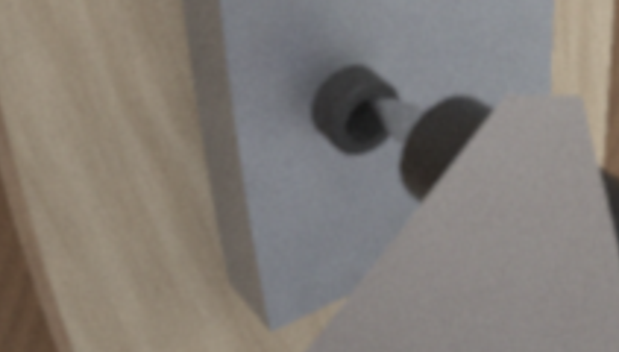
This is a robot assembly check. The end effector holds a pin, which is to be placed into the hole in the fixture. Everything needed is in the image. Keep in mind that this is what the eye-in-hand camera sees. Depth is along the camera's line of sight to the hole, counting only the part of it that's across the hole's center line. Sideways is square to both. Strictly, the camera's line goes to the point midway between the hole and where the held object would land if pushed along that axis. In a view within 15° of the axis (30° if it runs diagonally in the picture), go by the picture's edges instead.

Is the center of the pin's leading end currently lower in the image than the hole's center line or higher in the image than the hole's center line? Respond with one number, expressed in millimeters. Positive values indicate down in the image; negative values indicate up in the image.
-2.2

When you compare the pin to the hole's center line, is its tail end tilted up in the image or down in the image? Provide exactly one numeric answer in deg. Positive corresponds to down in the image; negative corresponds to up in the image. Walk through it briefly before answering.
Tip at (369, 98)
10 mm back along its center line: (419, 131)
If it were straight, that would be at (418, 137)
The difference has a component of 5.5 px up in the image
At about 8.48 px/mm, that's 5.5 / 8.48 = 0.6 mm
Its tail end leans asin(0.6 / 10) = 3° that way, so its tip points down in the image
So: -3

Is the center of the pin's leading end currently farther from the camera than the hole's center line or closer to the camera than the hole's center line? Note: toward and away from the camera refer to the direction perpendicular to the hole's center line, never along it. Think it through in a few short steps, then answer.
Tip at (369, 98), hole at (368, 120)
Gap along the axis ≈ 0.2 mm
Pushed straight in, it lands at (369, 97)
Its miss has a component of 13.5 px closer to the camera
Scale that way ≈ 5.71 px/mm
Offset = 13.5 / 5.71 = 2.4 mm
So: Closer
